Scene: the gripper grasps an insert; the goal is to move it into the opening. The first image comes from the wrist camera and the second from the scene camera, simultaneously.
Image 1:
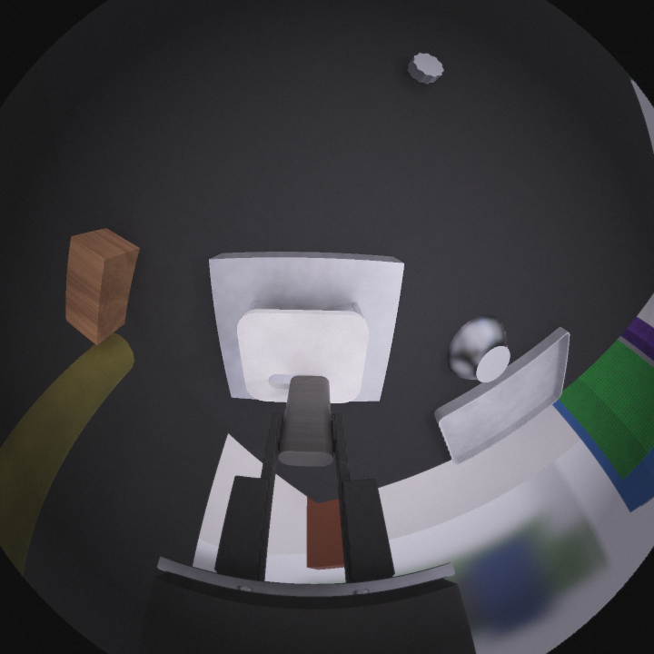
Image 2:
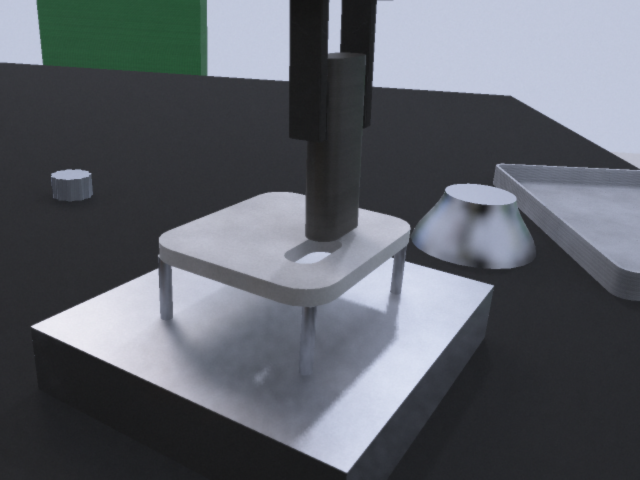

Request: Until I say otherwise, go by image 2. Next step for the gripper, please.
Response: Swing the insert's tail end 2.1 deg to the right, pivoting on its leading end. Shift the insert 6.6 mm to the left and 15.4 mm toward the viewer. Then guide it straight in.
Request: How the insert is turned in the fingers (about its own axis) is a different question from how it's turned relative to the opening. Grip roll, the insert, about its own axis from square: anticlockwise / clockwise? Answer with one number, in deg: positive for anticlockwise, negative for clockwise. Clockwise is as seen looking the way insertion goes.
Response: 0.0
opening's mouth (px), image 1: (287, 382)
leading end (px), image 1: (309, 383)
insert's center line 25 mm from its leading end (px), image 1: (308, 406)
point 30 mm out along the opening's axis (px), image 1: (283, 410)
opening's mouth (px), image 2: (313, 249)
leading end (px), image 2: (332, 229)
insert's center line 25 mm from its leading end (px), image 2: (334, 169)
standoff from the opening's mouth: 2.7 mm
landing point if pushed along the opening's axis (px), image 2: (331, 236)
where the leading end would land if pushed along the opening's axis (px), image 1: (309, 381)
